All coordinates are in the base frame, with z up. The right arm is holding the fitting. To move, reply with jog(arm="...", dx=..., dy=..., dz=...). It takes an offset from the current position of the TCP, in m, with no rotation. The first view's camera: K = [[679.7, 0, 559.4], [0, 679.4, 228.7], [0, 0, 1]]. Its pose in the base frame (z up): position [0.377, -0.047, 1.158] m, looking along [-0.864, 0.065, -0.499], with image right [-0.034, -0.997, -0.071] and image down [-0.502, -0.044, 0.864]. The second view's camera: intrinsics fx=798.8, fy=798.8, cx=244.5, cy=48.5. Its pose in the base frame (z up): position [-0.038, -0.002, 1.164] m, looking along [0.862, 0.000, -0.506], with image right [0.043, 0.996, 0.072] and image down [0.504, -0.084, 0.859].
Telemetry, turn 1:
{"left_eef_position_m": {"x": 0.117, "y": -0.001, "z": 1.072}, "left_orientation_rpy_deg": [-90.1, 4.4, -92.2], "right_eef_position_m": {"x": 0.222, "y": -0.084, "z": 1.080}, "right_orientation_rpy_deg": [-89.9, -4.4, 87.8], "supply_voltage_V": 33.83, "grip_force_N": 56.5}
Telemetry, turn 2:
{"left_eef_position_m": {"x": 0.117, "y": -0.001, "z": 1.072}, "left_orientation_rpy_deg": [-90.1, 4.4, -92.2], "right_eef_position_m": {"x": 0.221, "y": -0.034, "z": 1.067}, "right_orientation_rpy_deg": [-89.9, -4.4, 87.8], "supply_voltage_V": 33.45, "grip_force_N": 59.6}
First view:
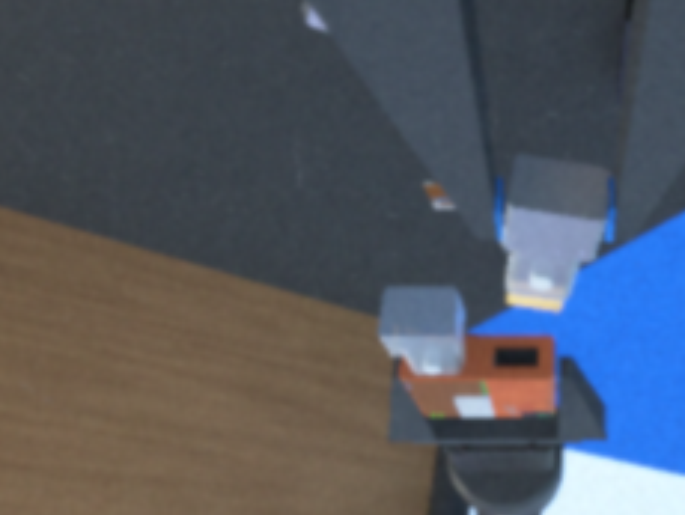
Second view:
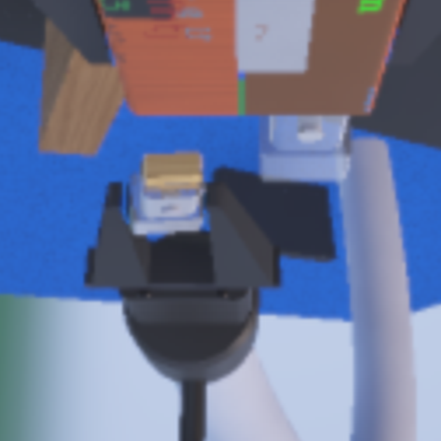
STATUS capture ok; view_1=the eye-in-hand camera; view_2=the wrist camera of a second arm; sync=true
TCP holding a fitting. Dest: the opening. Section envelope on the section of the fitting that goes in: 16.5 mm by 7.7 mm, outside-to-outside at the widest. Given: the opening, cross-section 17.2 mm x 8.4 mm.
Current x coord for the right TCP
0.221 m

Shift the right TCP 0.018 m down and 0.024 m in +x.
jog(arm="right", dx=0.024, dy=0.000, dz=-0.018)
